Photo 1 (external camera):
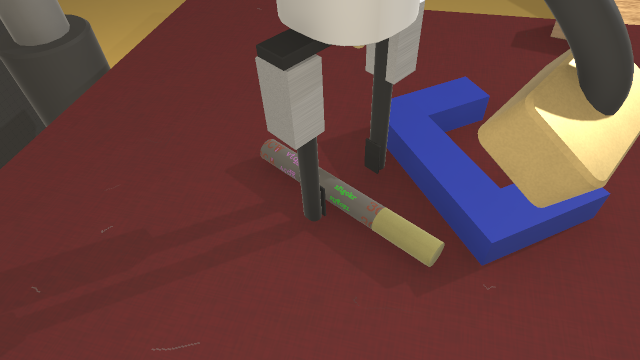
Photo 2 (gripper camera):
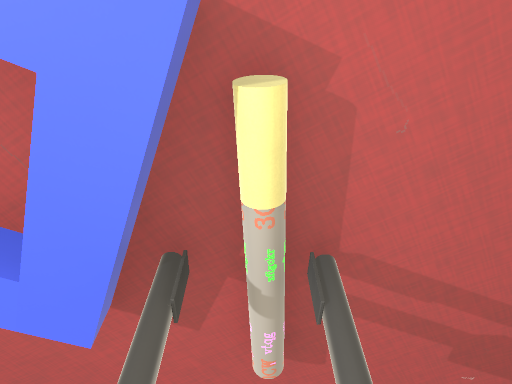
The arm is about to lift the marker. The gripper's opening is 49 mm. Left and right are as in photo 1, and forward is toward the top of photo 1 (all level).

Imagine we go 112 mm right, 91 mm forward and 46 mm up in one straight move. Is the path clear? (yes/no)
no
